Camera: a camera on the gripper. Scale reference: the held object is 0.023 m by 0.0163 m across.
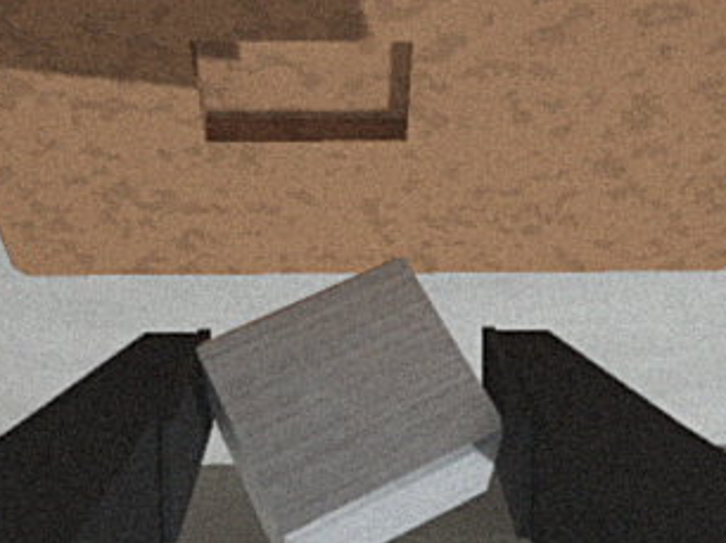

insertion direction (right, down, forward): [-0.02, -0.80, 0.60]
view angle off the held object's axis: 66 degrees

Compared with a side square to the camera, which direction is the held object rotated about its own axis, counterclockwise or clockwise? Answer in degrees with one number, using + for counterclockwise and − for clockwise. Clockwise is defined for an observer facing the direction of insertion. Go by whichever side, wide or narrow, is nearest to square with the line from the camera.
-11

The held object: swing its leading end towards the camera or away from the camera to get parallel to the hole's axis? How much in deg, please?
away, 1 degree

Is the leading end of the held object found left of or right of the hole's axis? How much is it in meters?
right, 0.0004 m

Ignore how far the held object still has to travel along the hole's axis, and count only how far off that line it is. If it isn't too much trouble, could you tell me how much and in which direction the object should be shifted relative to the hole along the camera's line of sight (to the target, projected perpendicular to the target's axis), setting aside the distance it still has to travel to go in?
3.9 mm toward the camera

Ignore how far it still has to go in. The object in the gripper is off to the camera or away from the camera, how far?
Away from the camera, 3.9 mm.
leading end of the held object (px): (302, 332)

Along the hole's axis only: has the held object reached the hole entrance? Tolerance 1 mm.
no
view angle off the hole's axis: 50 degrees
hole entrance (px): (303, 94)
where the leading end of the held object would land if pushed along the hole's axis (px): (306, 115)
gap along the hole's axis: 0.0295 m
